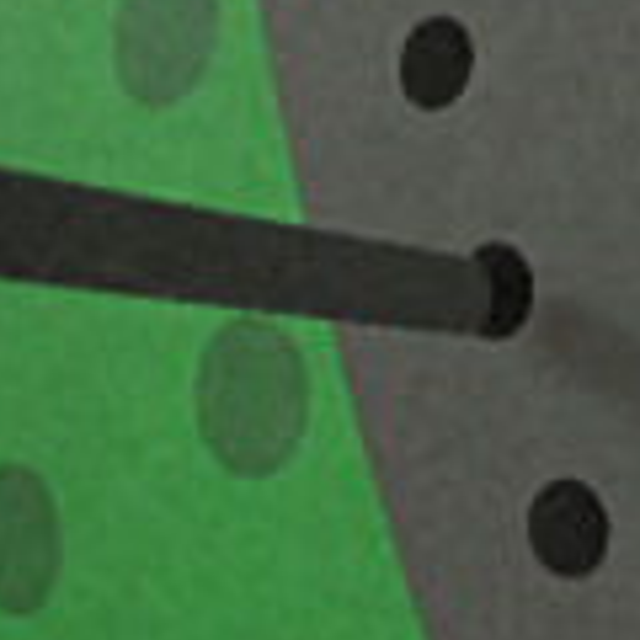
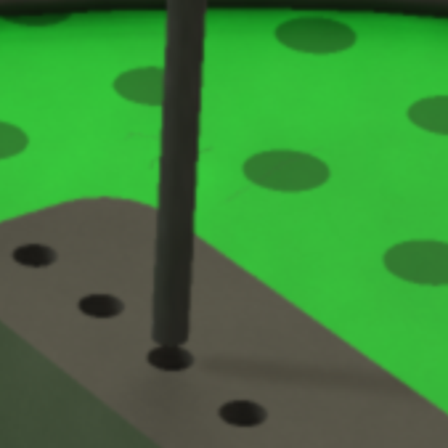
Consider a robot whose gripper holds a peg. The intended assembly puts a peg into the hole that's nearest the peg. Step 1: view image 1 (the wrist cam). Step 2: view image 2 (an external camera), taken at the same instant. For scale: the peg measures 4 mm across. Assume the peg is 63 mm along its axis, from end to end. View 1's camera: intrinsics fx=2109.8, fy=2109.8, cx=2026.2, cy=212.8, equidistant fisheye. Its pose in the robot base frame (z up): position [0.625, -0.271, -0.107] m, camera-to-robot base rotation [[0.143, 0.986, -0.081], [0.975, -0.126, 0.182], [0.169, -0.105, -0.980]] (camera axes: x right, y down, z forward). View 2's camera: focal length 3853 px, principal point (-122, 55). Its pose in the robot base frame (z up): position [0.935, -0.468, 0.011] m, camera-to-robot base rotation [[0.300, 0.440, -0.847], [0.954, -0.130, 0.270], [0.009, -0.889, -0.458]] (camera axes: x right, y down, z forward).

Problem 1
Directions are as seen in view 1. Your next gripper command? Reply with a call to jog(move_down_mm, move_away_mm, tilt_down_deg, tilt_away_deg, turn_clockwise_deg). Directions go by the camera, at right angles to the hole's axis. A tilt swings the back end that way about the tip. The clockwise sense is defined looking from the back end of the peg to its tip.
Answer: jog(-0.4, -0.3, 0, 0, 0)
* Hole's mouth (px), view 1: (494, 291)
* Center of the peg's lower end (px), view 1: (462, 295)
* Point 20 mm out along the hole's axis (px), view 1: (273, 256)
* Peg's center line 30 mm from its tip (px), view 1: (85, 237)
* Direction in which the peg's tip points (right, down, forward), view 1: [-0.17, 0.11, 0.98]
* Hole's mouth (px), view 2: (170, 358)
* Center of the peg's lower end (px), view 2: (169, 338)
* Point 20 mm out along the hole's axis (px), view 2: (178, 195)
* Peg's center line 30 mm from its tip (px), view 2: (182, 88)
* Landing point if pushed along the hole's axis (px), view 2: (168, 360)
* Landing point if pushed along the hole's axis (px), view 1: (489, 299)
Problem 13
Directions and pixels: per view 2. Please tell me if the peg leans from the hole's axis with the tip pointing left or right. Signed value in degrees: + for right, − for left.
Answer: 0
